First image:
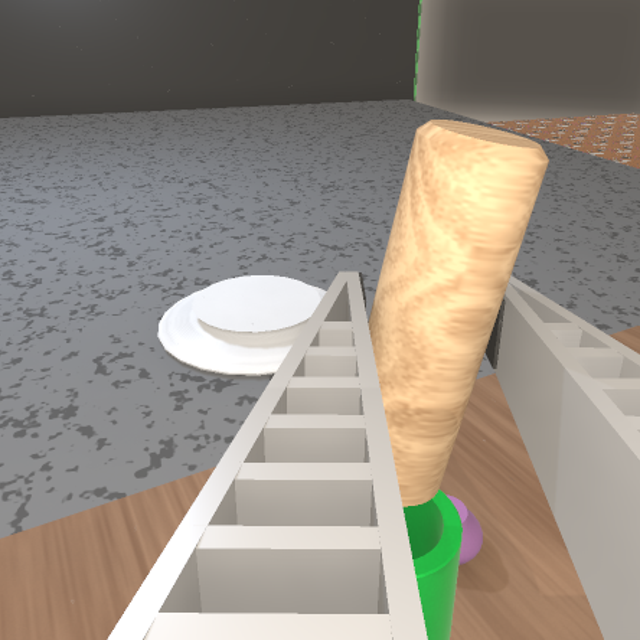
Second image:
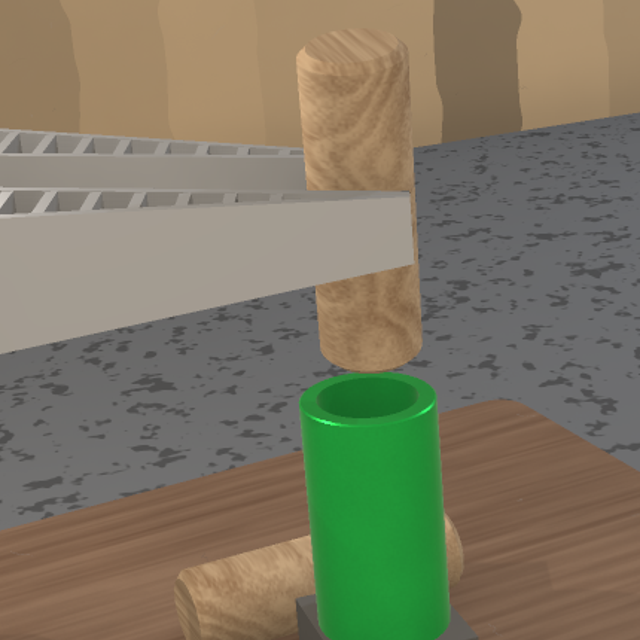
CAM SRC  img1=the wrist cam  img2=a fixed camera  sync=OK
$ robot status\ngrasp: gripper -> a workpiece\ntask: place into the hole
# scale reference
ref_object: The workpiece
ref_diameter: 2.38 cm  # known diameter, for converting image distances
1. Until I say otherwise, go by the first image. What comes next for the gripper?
Tilt the workpiece's top 11 degrees to the left and 2 degrees toward the viewer, pivoting on its tip. Shift the workpiece 1 mm to the right and 2 mm toward the viewer. Then push it straight in.
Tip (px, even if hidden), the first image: (385, 473)
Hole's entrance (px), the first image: (389, 517)
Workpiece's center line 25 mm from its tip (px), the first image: (413, 378)
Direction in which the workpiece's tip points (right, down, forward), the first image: [-0.19, 0.91, 0.36]
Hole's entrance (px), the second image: (367, 397)
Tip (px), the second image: (371, 350)
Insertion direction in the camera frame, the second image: [0.11, 0.95, 0.28]
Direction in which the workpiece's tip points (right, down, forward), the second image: [0.13, 0.88, 0.46]
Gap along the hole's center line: 11 mm
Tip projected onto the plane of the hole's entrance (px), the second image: (374, 394)
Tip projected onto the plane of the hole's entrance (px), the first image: (383, 511)
